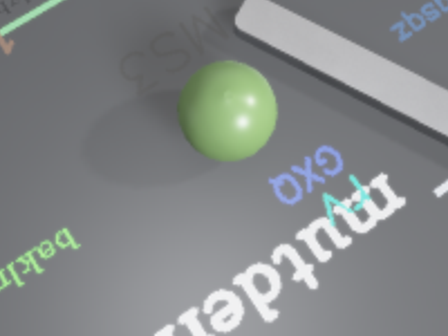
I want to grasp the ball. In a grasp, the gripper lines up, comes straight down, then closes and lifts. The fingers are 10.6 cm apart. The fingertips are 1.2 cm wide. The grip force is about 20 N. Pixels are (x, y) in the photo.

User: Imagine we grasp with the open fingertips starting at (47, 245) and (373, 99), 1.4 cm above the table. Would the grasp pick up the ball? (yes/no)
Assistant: no
